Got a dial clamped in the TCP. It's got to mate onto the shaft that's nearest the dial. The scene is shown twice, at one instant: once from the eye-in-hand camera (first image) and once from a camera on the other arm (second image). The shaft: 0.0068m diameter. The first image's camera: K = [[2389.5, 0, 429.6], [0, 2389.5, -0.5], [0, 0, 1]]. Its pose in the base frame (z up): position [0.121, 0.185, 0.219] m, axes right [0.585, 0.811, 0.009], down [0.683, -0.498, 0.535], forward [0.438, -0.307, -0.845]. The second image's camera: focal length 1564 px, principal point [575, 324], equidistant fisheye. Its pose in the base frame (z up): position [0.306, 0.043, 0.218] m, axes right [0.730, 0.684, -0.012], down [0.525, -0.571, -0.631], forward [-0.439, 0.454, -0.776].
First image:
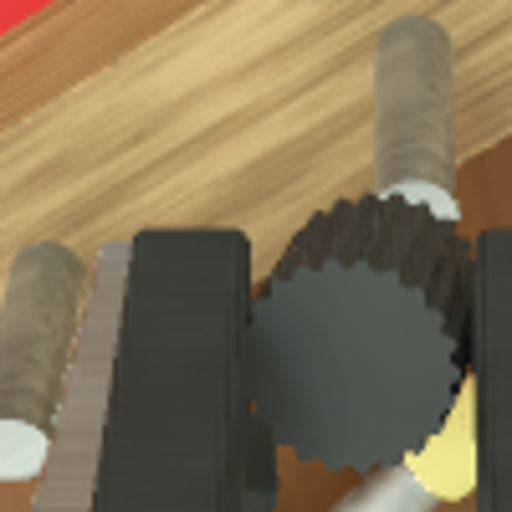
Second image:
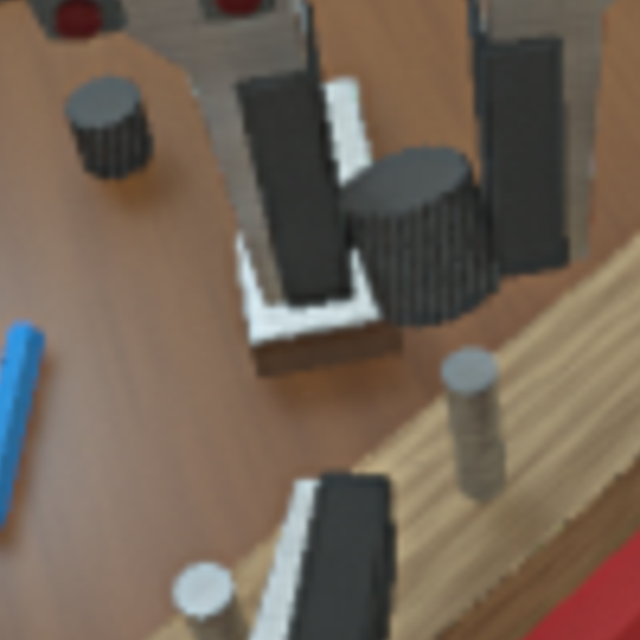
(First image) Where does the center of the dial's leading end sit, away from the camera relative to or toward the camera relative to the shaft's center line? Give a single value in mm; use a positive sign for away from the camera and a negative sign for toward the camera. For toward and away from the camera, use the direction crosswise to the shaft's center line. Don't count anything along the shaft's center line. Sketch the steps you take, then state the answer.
The first image: leading end at [383, 291], shaft at [414, 215]
The second image: leading end at [439, 290], shaft at [469, 370]
Let g be the gap along the axis, d the offset away from the first image's camera, and s the offset to the right in the first image
s ≈ -2.4 mm
In the first image it looks 5.6 mm out along the axis: 0.61 g + 0.79 d + 0.01 s = 5.6
In the second image it looks 9.7 mm out along the axis: 0.61 g - 0.79 d + 0.04 s = 9.7
Solving: g = 12.6 mm, d = -2.6 mm
Final answer: -2.6
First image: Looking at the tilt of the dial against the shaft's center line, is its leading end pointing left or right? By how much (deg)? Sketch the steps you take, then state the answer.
Leading end at [383, 291]
10 mm back along its center line: [360, 340]
If it were straight, that would be at [382, 380]
The difference has a component of 22.0 px left
At about 14.1 px/mm, that's 22.0 / 14.1 = 1.6 mm
Its rear end leans asin(1.6 / 10) = 9° that way, so its leading end points right
Final answer: 9° right
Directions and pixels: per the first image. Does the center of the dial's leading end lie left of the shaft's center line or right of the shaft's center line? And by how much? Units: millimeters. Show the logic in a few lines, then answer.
Leading end at [383, 291], shaft at [414, 215]
Gap along the axis ≈ 12.7 mm
Pushed straight on, it lands at [384, 188]
Its miss has a component of 30.3 px left
Scale that way ≈ 12.58 px/mm
Offset = 30.3 / 12.58 = 2.4 mm
Final answer: 2.4 mm left
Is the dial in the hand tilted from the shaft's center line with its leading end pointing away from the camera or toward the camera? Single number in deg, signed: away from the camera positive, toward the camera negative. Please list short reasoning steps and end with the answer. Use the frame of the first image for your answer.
Leading end at [383, 291]
10 mm back along its center line: [360, 340]
If it were straight, that would be at [382, 380]
The difference has a component of 34.3 px toward the camera
At about 10.78 px/mm, that's 34.3 / 10.78 = 3.2 mm
Its rear end leans asin(3.2 / 10) = 19° that way, so its leading end points away from the camera
Final answer: 19
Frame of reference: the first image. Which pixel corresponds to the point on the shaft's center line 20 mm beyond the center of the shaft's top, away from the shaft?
[415, 383]
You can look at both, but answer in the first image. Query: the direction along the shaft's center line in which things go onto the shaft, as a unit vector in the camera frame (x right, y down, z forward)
[-0.01, -0.53, 0.84]
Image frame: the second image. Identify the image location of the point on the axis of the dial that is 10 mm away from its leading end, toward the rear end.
[415, 217]
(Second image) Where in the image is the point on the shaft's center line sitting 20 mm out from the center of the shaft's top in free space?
[458, 262]
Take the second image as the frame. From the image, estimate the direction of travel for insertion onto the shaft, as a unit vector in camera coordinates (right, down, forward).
[0.01, 0.63, 0.78]
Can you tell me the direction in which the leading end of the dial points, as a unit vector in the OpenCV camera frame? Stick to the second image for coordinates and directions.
[0.22, 0.81, 0.54]
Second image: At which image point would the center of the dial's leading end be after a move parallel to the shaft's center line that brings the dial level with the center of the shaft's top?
[447, 356]
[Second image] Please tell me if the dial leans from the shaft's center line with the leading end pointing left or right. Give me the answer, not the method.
Right
